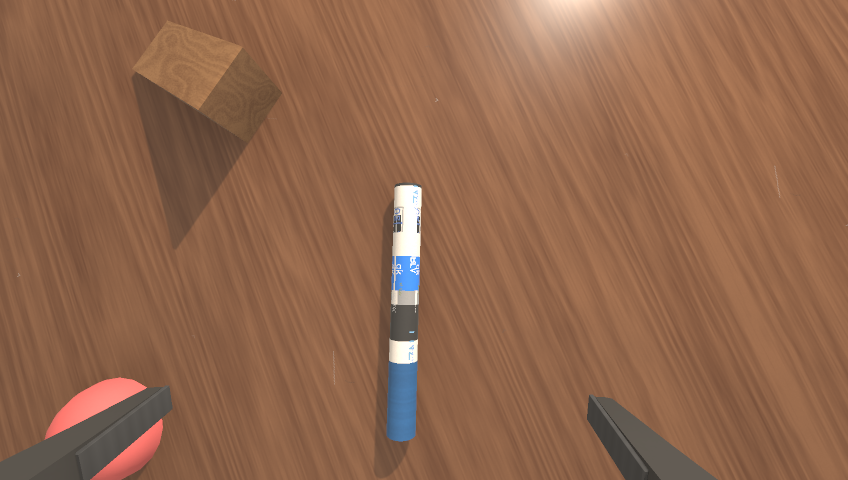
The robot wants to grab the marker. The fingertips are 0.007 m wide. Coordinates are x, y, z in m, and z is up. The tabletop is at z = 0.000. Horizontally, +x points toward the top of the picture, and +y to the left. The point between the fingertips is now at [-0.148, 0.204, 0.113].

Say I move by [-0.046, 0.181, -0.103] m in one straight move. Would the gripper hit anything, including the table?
No.

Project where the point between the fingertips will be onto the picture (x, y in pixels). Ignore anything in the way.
[91, 409]

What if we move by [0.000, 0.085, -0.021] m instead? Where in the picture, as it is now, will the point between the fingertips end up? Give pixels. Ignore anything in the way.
[127, 373]

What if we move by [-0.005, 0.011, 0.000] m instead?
[332, 423]

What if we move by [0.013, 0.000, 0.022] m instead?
[354, 376]

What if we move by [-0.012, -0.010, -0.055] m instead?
[421, 379]

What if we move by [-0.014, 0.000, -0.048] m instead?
[397, 389]

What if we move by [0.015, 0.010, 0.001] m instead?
[337, 342]

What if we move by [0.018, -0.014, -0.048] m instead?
[430, 308]

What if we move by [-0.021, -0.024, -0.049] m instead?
[457, 409]
